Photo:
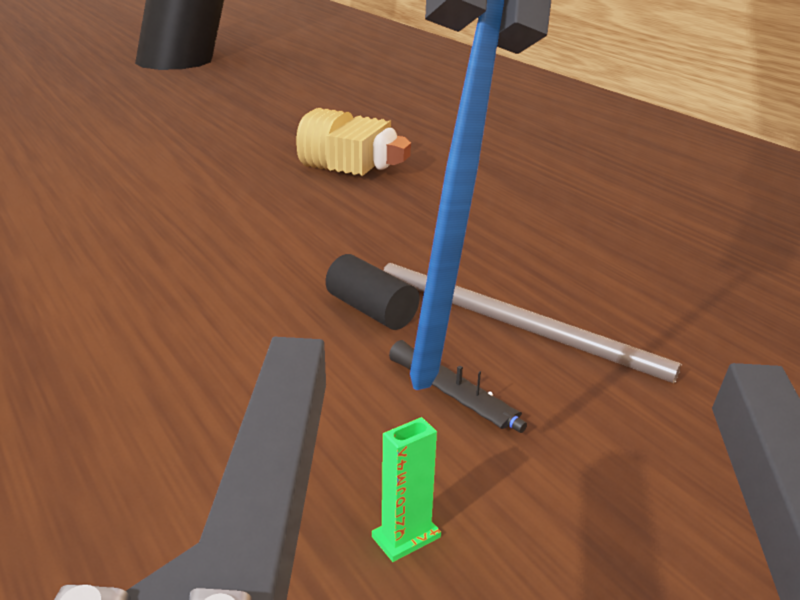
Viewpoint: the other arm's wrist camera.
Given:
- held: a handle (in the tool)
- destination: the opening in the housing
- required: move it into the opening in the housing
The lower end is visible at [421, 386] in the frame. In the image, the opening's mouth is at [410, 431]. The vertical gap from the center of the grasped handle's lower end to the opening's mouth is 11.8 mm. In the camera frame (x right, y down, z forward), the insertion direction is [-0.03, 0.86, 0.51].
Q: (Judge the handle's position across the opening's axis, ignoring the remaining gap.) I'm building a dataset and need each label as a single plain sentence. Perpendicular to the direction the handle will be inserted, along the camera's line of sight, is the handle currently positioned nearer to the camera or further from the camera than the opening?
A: It is positioned further from the camera.
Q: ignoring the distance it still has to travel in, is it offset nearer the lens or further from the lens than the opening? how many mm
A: further from the lens, 3.1 mm
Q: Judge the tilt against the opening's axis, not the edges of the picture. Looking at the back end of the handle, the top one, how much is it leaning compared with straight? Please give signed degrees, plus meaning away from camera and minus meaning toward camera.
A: +8°
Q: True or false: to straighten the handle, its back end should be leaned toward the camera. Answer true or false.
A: true
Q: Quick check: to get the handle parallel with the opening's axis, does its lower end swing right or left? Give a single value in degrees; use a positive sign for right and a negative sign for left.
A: 7
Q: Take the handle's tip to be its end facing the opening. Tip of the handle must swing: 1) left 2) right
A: 2
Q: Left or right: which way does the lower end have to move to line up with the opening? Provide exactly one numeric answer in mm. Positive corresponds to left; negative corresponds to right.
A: 2.5
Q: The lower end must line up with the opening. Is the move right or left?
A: left
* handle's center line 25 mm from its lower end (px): [438, 295]
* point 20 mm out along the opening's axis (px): [412, 367]
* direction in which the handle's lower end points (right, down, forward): [-0.15, 0.91, 0.38]
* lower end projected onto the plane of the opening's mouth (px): [420, 423]
